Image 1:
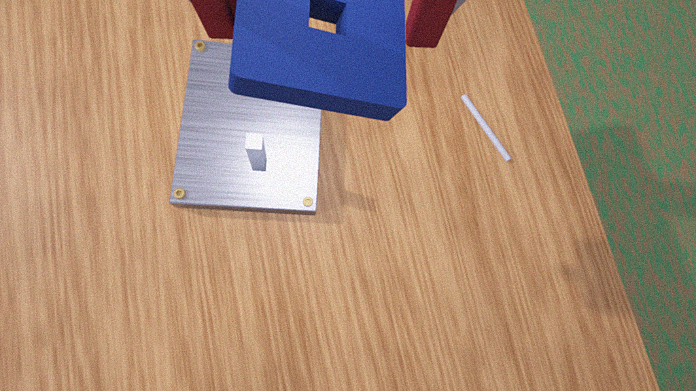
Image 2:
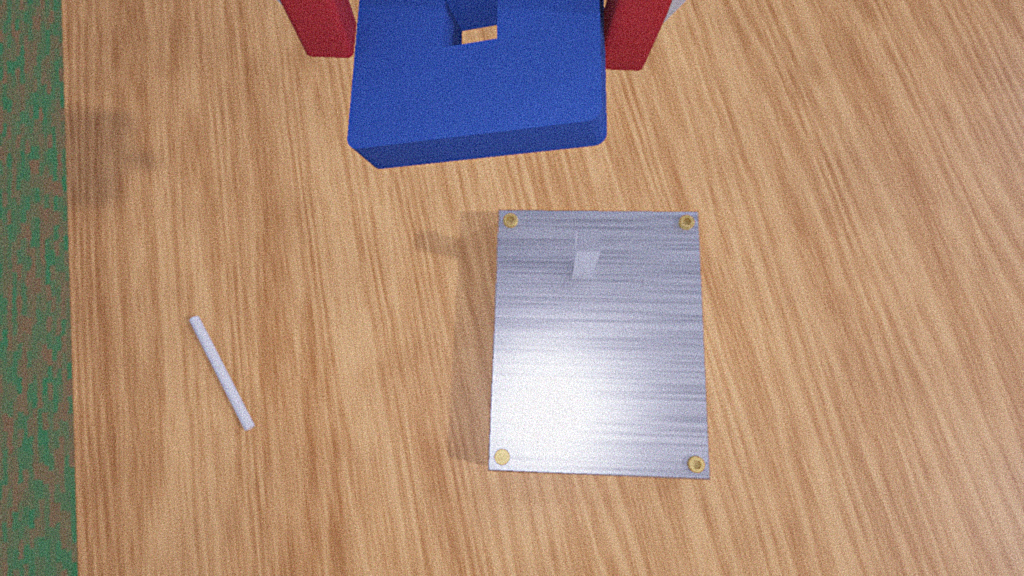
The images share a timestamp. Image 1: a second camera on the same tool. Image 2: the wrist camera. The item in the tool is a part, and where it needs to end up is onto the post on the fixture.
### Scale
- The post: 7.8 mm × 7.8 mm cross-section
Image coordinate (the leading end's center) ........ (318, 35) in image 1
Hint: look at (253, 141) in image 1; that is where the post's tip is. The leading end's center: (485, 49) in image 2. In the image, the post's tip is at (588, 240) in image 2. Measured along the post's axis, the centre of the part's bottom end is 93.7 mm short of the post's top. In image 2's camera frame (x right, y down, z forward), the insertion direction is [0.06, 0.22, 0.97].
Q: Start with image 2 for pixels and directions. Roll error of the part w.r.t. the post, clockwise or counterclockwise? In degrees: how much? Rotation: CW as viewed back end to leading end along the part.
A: 1 deg counterclockwise
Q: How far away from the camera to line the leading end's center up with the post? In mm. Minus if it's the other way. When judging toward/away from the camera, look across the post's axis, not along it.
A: -4
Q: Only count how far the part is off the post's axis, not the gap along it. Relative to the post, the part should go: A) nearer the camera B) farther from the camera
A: A
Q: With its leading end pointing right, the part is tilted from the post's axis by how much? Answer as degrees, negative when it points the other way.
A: 12
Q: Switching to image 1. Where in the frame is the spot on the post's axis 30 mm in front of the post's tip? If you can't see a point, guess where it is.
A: (247, 115)
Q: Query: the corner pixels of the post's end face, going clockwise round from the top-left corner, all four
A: (246, 133), (262, 134), (261, 149), (245, 148)
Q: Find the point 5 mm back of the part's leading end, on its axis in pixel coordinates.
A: (324, 23)
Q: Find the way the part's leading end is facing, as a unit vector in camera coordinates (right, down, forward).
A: [-0.35, 0.21, 0.91]
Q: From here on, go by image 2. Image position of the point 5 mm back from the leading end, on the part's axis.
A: (476, 31)
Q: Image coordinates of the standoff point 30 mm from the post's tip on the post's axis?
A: (596, 207)
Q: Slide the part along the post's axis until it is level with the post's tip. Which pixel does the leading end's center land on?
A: (515, 226)
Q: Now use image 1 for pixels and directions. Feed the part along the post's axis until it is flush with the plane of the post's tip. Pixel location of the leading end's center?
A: (304, 154)
